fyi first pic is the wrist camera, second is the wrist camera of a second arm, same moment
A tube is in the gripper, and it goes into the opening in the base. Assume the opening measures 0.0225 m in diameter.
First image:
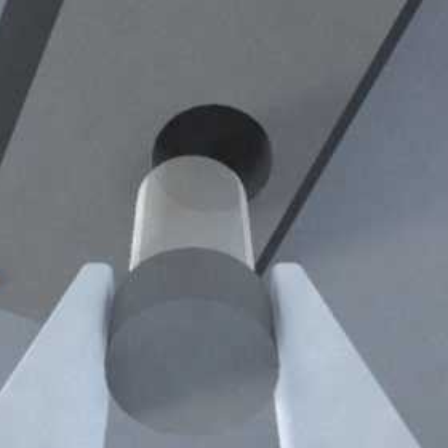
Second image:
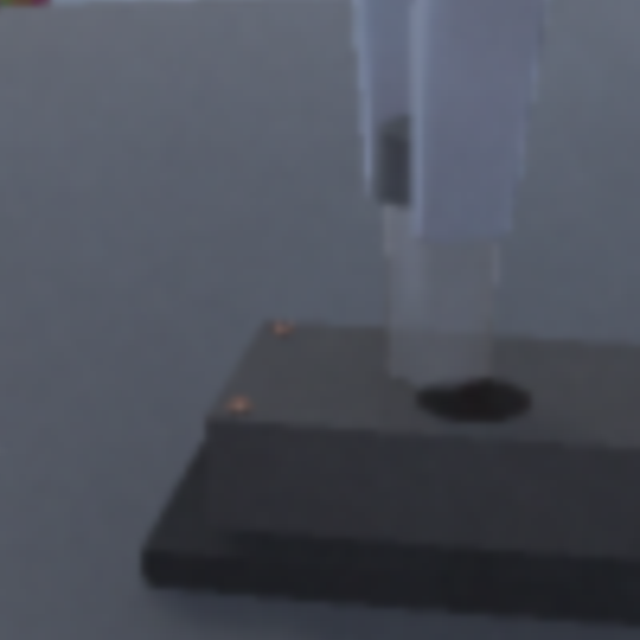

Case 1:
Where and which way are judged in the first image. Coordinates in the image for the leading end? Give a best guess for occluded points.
(191, 202)

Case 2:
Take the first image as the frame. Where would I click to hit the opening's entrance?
(212, 160)

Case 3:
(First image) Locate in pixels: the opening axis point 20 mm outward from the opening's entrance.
(214, 214)

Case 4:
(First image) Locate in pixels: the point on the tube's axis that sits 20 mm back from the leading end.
(191, 261)

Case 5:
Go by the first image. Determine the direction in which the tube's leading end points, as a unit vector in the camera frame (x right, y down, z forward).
[0.00, -0.48, 0.88]

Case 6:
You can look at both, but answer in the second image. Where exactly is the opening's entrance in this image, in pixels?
(473, 399)

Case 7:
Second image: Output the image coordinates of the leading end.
(438, 370)

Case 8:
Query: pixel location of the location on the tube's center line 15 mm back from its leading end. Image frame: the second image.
(440, 296)

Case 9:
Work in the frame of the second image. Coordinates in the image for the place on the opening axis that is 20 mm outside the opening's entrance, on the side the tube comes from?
(477, 300)

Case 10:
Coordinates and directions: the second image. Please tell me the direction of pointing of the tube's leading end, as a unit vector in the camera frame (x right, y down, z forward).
[-0.02, 0.91, 0.41]

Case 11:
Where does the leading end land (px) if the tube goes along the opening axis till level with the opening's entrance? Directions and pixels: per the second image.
(437, 394)

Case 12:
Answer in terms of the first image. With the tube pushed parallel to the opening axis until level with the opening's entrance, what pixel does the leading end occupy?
(191, 189)

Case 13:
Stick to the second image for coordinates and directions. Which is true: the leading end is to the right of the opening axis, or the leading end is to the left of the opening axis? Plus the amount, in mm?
6.9 mm left

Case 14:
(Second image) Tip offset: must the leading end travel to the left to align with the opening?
no

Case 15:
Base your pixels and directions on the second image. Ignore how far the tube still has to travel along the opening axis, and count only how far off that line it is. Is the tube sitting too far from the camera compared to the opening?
Yes

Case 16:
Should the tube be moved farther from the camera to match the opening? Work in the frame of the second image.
No
